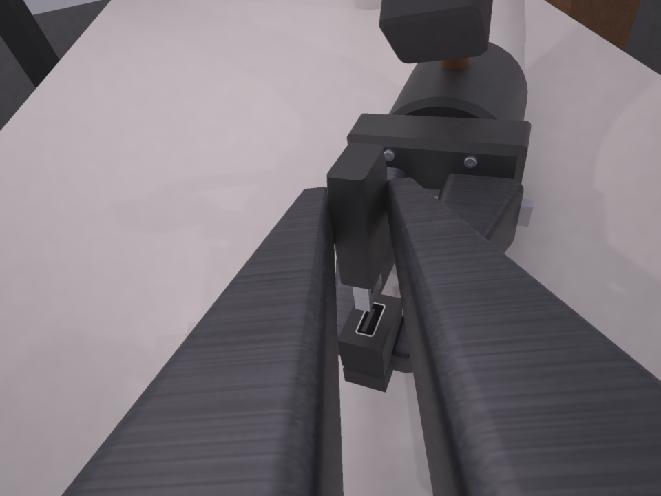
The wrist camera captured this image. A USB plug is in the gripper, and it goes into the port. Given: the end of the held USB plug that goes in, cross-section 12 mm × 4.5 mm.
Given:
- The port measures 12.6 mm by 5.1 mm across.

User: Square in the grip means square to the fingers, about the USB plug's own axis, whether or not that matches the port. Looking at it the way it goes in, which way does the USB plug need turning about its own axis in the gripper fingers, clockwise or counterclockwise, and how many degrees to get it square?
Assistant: 23° counterclockwise
